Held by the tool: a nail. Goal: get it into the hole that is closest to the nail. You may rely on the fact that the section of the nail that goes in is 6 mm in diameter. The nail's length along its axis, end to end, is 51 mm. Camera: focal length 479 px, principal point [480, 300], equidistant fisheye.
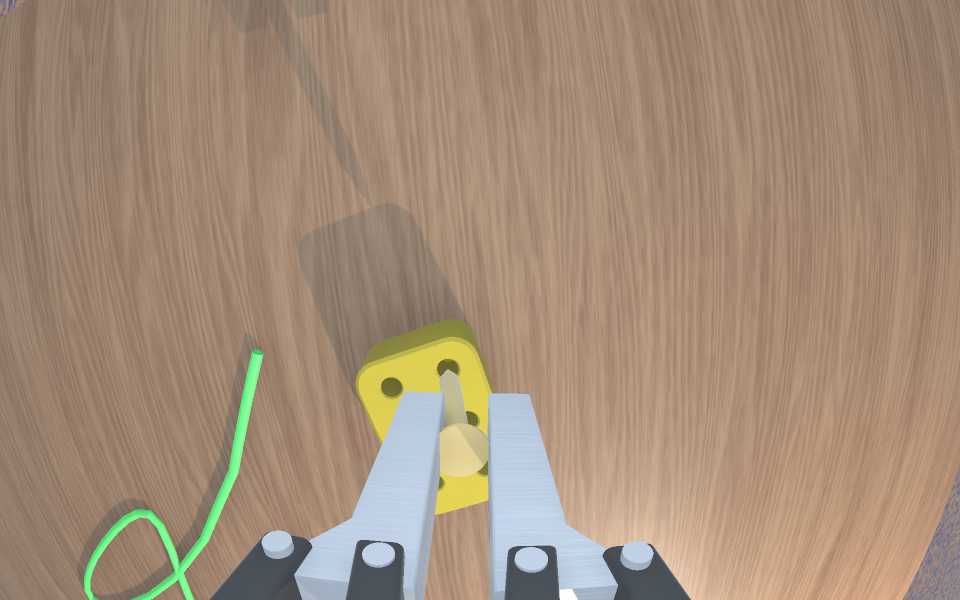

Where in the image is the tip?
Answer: [447, 370]

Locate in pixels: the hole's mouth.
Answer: [447, 369]

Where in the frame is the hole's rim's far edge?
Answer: [447, 379]

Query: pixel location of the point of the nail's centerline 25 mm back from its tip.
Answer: [452, 403]

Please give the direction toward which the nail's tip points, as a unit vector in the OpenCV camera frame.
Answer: [-0.11, -0.21, 0.97]

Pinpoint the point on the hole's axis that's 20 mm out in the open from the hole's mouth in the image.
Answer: [447, 393]

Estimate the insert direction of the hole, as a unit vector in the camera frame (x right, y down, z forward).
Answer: [-0.06, -0.21, 0.98]

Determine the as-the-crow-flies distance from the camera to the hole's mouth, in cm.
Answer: 15.7 cm

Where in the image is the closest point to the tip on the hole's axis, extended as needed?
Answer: [447, 374]

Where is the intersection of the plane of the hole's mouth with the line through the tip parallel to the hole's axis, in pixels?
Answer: [448, 366]

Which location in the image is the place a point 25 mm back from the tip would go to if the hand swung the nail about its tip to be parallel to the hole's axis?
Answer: [447, 403]

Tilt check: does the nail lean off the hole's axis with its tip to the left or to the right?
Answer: left

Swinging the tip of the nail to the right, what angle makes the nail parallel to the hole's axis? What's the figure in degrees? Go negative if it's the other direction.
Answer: 3

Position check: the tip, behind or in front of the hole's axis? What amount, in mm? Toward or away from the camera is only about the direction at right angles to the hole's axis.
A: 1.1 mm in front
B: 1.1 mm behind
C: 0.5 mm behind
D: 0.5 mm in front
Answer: A

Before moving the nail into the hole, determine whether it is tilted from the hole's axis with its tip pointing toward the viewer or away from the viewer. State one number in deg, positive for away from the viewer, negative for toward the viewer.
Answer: 0
